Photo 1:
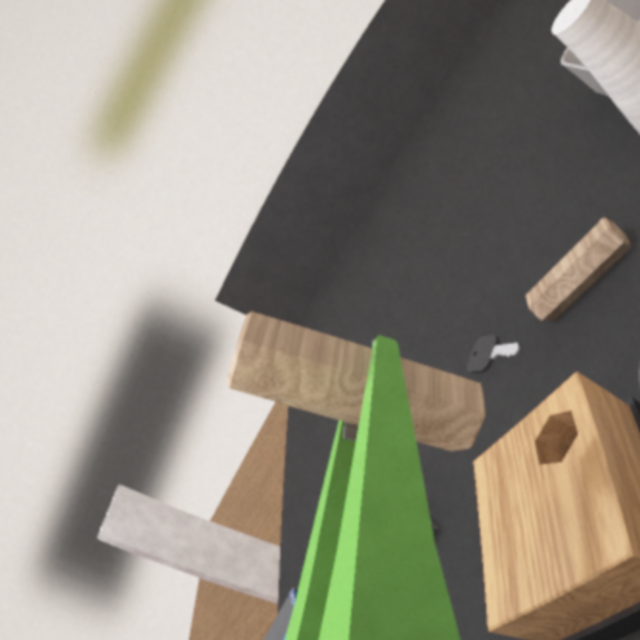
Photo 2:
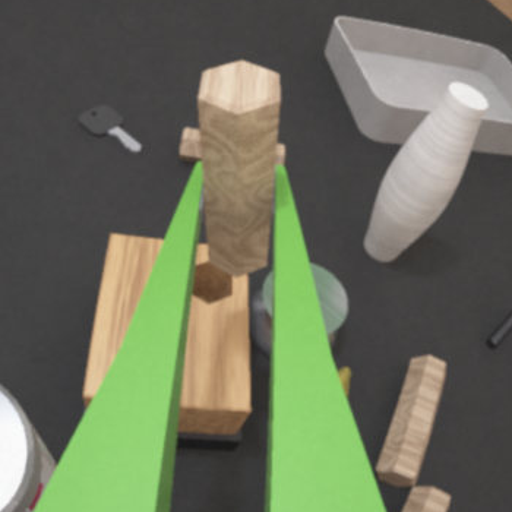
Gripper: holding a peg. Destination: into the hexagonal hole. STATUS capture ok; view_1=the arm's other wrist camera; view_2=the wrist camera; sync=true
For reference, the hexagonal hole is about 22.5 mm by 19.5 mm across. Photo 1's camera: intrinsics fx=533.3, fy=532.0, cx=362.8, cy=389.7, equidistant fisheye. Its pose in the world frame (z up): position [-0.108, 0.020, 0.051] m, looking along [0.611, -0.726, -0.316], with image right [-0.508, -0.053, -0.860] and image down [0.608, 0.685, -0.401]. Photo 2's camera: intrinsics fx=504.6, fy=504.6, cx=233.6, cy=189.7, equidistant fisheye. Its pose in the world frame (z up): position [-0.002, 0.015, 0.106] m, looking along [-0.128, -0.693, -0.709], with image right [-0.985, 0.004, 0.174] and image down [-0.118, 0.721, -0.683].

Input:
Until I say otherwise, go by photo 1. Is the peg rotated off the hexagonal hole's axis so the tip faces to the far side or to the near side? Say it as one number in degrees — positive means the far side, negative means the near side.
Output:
-5

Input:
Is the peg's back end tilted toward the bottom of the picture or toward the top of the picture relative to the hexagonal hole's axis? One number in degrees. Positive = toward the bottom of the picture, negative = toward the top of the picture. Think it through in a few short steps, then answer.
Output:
Tip at (469, 419)
50 mm back along its center line: (301, 368)
If it were straight, that would be at (313, 343)
The difference has a component of 29.2 px toward the bottom of the picture
At about 3.86 px/mm, that's 29.2 / 3.86 = 7.6 mm
Its back end leans asin(7.6 / 50) = 9° that way, so its tip points toward the top of the picture
=> 9

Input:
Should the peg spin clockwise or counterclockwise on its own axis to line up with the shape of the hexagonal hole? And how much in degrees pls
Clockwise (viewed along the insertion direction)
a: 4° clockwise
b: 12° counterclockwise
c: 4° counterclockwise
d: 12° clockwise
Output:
c

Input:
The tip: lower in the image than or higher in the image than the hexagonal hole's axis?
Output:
Lower

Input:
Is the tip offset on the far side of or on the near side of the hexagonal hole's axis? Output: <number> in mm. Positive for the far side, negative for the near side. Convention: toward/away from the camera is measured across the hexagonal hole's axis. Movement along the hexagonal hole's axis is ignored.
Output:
-16.2
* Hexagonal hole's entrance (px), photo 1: (555, 437)
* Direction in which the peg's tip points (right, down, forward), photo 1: [0.94, 0.28, 0.22]
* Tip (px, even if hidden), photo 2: (238, 252)
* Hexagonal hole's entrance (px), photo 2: (209, 281)
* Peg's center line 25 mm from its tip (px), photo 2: (238, 202)
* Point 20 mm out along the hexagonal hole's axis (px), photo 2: (216, 253)
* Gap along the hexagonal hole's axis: 44.7 mm
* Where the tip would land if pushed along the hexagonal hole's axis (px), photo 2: (218, 318)
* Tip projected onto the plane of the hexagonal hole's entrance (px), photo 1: (573, 469)

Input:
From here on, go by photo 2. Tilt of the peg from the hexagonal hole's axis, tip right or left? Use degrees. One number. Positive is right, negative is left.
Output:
10

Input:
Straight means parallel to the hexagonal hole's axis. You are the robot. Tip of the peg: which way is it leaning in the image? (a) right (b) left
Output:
a
